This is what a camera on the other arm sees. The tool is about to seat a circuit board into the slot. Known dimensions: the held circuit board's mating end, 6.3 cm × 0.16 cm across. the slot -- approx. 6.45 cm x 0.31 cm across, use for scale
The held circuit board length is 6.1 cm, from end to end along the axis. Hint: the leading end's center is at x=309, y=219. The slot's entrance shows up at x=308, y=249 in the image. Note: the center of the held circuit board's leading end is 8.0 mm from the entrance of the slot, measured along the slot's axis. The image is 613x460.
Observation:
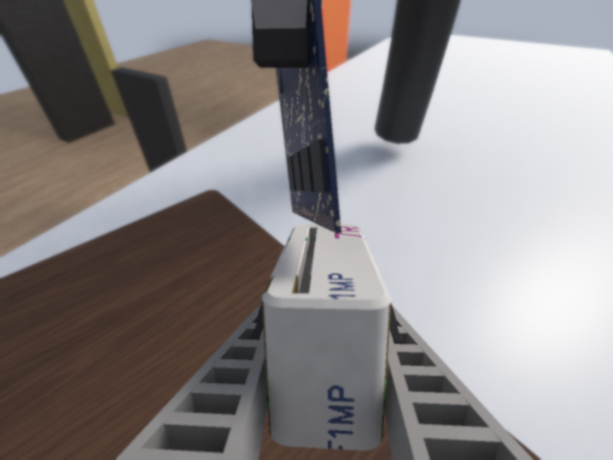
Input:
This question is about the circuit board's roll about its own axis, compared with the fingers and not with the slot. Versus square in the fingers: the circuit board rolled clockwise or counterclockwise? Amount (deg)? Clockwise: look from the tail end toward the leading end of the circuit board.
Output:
Counterclockwise, 16 degrees
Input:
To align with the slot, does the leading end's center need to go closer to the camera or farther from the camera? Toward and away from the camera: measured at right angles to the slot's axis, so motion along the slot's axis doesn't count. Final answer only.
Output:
Closer
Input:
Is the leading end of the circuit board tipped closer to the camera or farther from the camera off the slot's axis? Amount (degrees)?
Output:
Closer, 4 degrees
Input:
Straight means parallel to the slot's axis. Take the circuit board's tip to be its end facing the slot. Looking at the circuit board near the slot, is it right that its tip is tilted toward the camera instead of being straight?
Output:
Yes
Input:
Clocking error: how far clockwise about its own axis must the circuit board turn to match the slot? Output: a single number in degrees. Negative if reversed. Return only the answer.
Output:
+16
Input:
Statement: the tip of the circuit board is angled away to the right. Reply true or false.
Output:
true
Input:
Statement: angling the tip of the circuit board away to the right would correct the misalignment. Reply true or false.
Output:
false
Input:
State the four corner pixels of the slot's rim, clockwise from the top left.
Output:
x=309, y=226, x=316, y=226, x=307, y=292, x=293, y=292
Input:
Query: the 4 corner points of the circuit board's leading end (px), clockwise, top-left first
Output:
x=292, y=212, x=296, y=212, x=340, y=232, x=334, y=233
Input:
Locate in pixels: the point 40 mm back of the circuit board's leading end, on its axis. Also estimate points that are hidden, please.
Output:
x=296, y=95
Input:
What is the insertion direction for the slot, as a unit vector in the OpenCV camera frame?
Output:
[0.02, 0.97, 0.26]
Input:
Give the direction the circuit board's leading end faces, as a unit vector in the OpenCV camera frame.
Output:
[0.11, 0.98, 0.18]
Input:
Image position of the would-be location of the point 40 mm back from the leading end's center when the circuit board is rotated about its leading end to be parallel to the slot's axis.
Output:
x=308, y=92
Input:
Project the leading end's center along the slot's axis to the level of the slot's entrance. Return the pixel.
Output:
x=310, y=242
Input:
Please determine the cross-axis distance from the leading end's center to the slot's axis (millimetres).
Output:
8.1 mm
